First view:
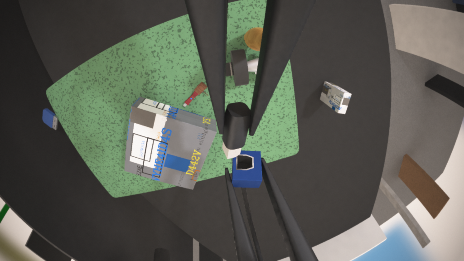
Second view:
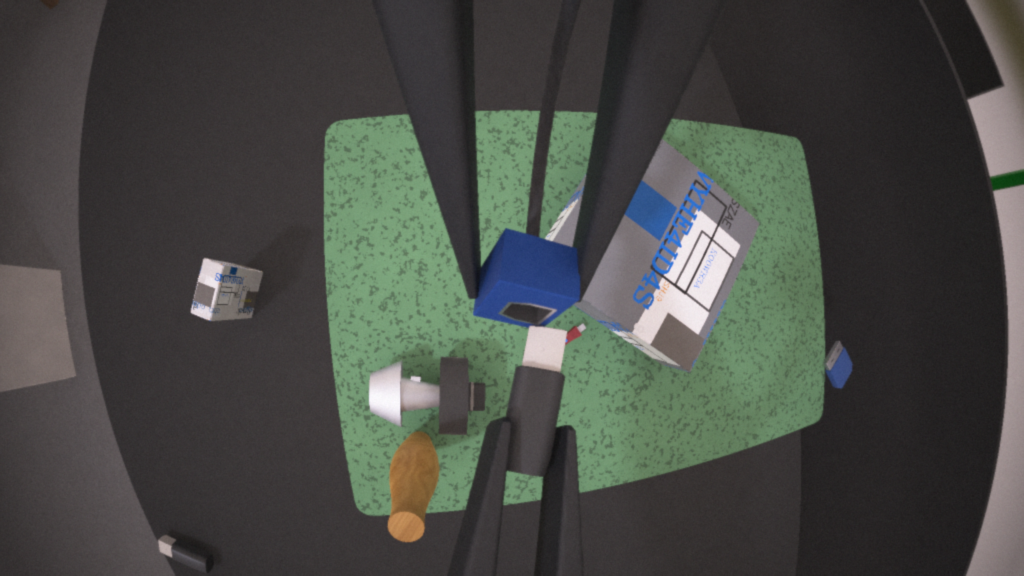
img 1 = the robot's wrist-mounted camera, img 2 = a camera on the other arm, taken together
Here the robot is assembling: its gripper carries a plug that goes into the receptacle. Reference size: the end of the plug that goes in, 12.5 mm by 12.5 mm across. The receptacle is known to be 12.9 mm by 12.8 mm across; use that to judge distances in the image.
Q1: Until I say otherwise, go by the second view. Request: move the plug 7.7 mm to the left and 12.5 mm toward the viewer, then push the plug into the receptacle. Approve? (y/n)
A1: No. Swing the plug's back end 6.3° to the right and 5.6° toward the viewer, pivoting on its tip. Twist it 23.1° clockwise, as seen from its back end. Then make that move, and guide it straight in.
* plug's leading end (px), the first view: (231, 152)
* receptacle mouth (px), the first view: (244, 162)
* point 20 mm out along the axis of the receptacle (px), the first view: (247, 150)
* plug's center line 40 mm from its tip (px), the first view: (237, 117)
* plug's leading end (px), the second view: (548, 332)
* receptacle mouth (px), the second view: (525, 313)
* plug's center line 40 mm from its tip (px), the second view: (525, 449)
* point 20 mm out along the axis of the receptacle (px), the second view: (520, 374)
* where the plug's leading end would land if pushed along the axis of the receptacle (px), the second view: (548, 329)
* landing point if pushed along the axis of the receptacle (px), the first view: (231, 152)
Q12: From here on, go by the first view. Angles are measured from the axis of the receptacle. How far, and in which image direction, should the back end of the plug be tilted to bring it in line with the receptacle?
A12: 3.0° to the left
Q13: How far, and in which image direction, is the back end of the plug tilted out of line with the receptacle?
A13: 3.0° to the right
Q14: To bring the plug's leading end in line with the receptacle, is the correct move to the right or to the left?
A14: right
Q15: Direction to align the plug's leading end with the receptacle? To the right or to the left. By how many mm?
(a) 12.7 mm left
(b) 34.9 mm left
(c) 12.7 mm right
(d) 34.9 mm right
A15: c
